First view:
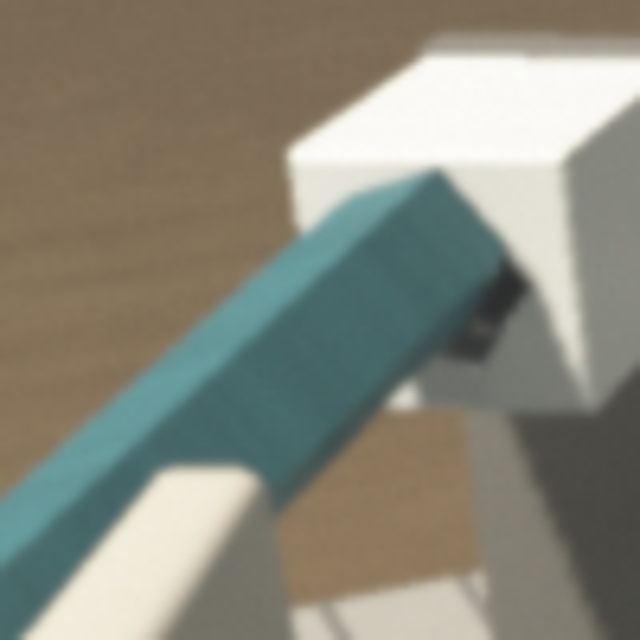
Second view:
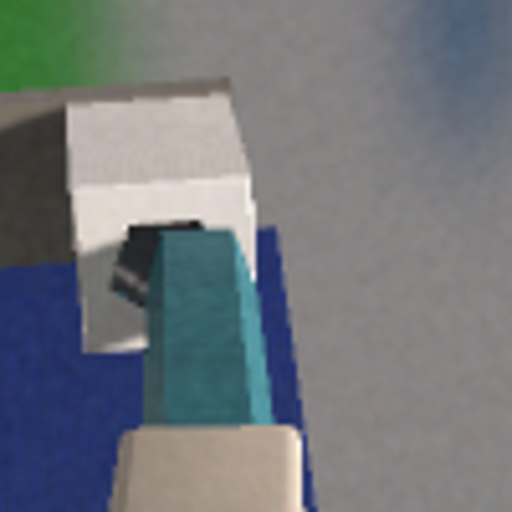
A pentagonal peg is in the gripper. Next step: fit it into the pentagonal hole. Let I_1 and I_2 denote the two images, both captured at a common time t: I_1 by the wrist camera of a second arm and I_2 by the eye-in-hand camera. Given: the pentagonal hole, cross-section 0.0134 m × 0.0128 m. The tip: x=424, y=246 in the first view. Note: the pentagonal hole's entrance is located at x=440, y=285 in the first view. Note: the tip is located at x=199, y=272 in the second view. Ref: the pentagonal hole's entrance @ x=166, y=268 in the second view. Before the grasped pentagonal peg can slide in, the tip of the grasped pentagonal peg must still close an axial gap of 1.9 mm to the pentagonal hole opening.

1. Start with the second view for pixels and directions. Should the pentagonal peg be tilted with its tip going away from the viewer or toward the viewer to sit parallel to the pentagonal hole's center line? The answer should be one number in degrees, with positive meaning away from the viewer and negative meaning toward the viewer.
-1
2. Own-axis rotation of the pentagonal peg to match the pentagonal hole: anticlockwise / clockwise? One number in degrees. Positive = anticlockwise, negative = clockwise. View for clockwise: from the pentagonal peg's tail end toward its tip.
0
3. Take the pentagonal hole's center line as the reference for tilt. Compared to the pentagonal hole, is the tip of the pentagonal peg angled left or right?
Right.
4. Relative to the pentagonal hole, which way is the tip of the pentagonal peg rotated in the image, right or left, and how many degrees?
Right, 3 degrees
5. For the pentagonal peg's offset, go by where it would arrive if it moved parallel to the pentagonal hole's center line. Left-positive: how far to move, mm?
3.8 mm
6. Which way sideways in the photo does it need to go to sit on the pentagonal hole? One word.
left
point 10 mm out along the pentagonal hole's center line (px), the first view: x=389, y=327
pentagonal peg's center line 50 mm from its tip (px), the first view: x=128, y=530
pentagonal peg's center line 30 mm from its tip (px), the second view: x=207, y=400
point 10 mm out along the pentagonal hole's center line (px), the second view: x=172, y=306
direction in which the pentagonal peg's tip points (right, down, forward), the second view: [-0.08, -0.47, 0.88]
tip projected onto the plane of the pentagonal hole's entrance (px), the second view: x=198, y=265
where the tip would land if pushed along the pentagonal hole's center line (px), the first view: x=434, y=238
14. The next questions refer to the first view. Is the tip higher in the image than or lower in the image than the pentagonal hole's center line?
higher
